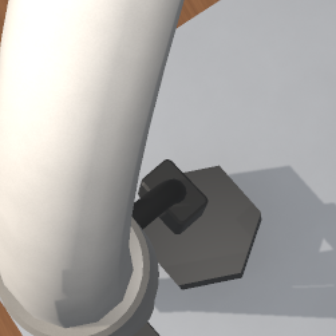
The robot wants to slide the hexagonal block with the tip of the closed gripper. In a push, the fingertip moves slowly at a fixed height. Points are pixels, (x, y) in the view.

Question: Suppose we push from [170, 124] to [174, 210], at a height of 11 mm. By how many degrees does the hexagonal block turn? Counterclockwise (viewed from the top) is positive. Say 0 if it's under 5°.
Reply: 21
